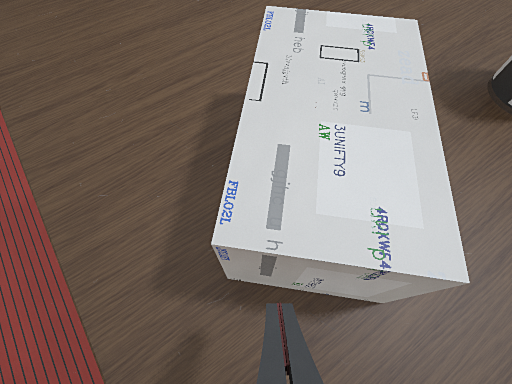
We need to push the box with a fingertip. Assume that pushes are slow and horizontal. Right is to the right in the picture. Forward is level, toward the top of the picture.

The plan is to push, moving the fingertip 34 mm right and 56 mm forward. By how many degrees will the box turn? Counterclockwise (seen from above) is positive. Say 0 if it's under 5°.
8

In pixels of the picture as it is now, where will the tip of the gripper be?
[344, 184]

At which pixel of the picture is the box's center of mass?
[322, 149]

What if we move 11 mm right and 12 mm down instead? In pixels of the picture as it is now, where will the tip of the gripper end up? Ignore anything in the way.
[301, 309]
